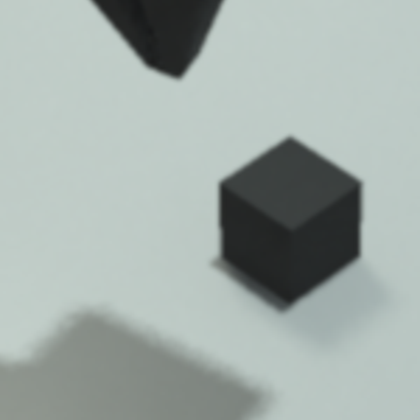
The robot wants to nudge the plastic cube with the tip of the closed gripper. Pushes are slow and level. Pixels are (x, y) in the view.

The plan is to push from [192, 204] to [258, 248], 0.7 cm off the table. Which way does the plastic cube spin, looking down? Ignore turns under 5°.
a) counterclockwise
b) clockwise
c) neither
a
